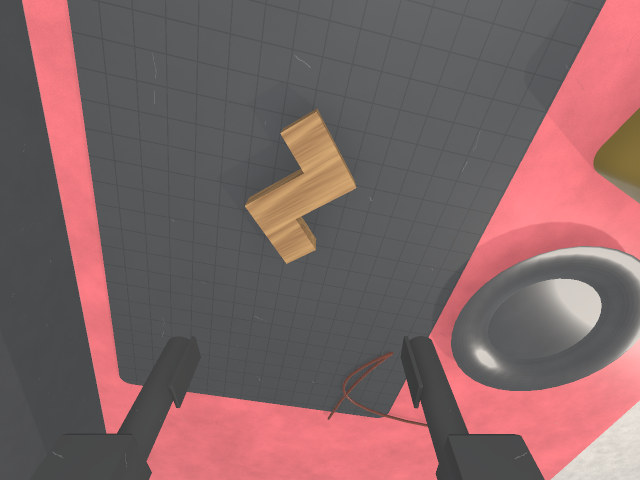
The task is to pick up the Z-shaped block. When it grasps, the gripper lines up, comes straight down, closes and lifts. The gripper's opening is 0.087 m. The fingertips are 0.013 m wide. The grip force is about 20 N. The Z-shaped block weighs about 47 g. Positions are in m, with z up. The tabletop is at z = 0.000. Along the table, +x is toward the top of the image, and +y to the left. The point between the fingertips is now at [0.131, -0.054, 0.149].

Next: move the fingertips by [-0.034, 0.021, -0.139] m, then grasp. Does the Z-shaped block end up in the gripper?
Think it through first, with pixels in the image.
Open fingertips: [235, 249] and [336, 248]
Their height above the table: 0.010 m
Way in: clear.
The fingers overlap it by 0.008 m from their tips.
Width at the pads: 0.031 m
Once gripped, the pads press on it about 10° from head-on.
Weight: about 47 g
Center of mass: [300, 192], 0.051 m horizontally from the middle of where it's gripped
The pads can hold that.
Answer: Yes.

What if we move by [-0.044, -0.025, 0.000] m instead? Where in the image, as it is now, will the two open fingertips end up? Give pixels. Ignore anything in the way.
[264, 409] and [441, 409]

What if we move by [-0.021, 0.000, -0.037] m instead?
[227, 322] and [382, 322]

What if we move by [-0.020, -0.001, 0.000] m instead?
[207, 377] and [397, 377]

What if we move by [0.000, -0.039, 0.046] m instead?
[275, 464] and [565, 465]

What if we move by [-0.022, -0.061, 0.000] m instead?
[339, 380] and [529, 380]

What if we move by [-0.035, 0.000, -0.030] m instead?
[228, 350] and [382, 350]

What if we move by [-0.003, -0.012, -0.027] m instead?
[241, 309] and [412, 309]
